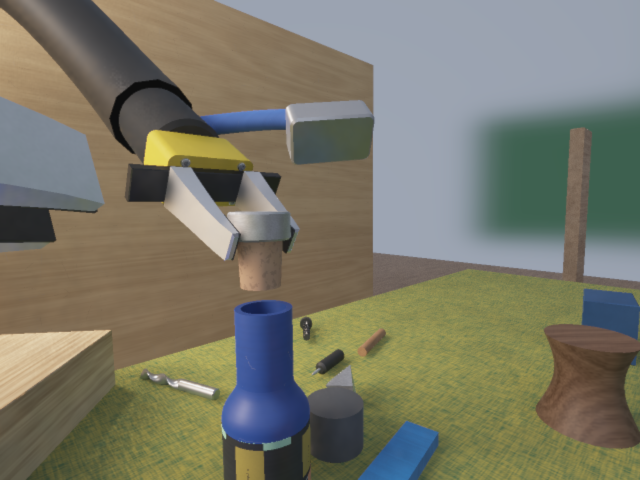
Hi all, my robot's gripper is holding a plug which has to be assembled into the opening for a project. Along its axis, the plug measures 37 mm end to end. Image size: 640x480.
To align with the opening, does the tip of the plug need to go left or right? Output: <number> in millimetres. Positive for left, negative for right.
-1
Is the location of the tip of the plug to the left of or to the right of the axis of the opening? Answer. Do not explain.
Left
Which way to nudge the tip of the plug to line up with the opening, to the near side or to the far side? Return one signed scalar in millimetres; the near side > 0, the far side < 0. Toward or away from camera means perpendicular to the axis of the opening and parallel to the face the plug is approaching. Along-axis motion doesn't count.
+1
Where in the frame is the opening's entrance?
(263, 307)
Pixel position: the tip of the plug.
(261, 286)
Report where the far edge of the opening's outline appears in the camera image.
(263, 301)
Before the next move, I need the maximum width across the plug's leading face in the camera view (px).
40 px
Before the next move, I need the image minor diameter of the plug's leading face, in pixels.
9 px
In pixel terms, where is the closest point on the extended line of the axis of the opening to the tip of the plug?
(263, 286)
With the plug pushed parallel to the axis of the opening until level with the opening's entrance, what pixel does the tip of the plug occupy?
(261, 307)
